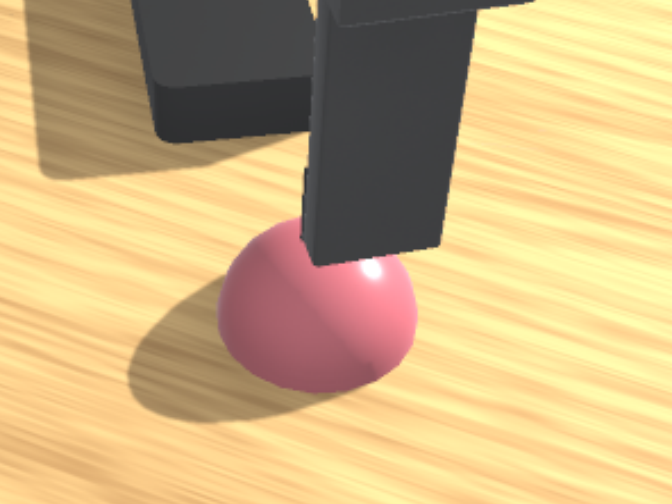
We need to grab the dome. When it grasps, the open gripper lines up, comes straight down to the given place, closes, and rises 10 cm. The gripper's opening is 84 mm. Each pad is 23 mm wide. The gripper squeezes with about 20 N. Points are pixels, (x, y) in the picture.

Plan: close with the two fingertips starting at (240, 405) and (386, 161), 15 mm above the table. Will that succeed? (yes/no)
no
